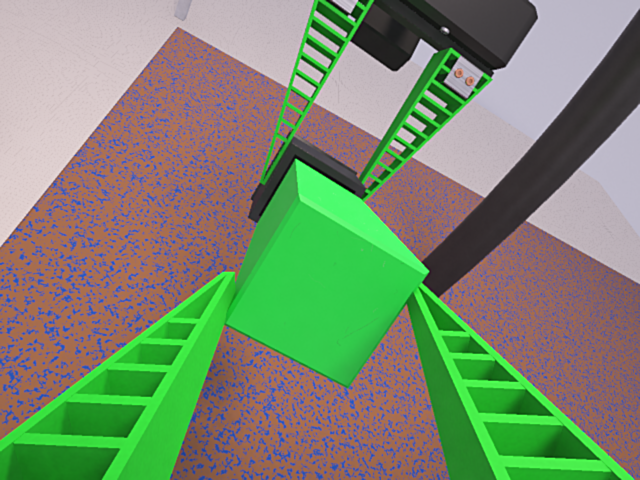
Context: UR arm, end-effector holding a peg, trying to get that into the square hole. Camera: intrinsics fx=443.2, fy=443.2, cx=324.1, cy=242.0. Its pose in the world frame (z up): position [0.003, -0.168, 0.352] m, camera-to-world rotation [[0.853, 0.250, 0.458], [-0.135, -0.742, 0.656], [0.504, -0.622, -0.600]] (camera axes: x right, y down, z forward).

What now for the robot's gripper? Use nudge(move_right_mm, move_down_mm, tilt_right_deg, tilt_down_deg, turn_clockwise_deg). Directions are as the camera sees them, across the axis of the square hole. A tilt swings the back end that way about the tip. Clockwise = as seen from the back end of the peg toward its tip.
nudge(0.1, 0.0, 1, 5, 0)

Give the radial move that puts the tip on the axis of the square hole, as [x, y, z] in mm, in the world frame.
[0.0, 0.0, 0.0]

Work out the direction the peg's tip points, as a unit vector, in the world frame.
[0.32, 0.83, -0.46]

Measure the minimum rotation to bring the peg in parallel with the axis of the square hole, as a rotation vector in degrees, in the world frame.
[4, 0, 3]

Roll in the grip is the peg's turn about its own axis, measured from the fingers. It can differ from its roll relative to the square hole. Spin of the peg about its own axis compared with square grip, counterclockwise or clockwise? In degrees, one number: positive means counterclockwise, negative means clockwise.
-29.0

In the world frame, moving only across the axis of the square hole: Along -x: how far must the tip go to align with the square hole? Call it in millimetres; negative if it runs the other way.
0.0
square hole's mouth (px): (307, 203)
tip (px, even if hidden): (308, 211)
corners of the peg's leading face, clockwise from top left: (296, 162), (357, 199), (320, 257), (260, 223)
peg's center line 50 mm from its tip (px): (312, 232)
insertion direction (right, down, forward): [-0.08, -0.33, 0.94]
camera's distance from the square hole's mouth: 25.4 cm
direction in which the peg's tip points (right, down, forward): [-0.07, -0.25, 0.97]

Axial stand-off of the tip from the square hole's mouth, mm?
Unclear when looking along the axis: about 2 to 29 mm. A look from the side would settle it.
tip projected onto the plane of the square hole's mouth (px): (307, 203)
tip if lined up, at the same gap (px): (308, 211)
